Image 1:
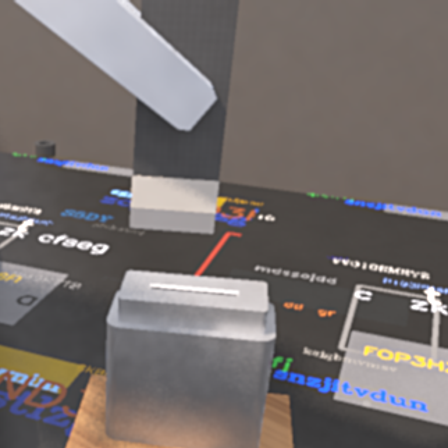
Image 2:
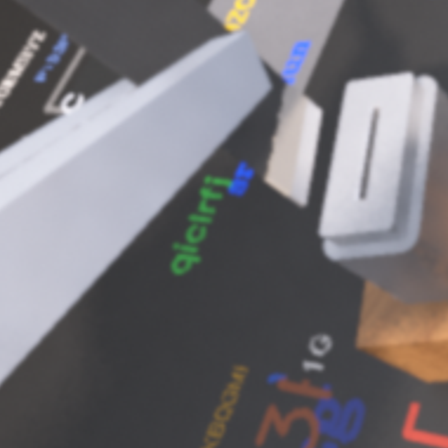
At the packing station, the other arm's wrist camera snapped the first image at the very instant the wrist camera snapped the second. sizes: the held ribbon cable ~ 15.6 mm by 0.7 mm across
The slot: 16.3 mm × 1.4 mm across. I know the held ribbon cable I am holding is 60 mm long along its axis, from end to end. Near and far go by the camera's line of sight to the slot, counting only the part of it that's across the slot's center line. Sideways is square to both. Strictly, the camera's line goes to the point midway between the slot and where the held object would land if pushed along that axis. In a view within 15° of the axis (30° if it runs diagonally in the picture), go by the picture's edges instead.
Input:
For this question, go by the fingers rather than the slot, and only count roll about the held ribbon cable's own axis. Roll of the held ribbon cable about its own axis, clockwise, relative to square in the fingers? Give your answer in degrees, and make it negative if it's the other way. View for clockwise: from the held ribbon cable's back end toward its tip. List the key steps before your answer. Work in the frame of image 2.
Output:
Across its tip, its midline runs from (303, 205) to (319, 111)
Square in the fingers, that would run from (307, 204) to (316, 112)
So it's rolled about 4° clockwise
=> 4
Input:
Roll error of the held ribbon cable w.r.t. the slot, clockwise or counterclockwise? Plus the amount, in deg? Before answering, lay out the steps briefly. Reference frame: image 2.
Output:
Across its tip, its midline runs from (303, 205) to (319, 111)
Matched to the slot, that would run from (301, 205) to (321, 111)
So it's rolled about 3° counterclockwise
=> counterclockwise, 3°
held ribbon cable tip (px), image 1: (171, 229)
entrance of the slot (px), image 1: (193, 290)
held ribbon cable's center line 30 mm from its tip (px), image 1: (184, 62)
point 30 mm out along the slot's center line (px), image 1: (206, 131)
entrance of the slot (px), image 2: (368, 151)
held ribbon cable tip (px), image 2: (311, 156)
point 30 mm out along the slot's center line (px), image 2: (265, 62)
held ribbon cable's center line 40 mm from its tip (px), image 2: (136, 14)
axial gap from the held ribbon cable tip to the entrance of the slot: 10.6 mm
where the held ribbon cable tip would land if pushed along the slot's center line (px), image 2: (346, 183)
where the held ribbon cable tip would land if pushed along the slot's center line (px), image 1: (168, 280)
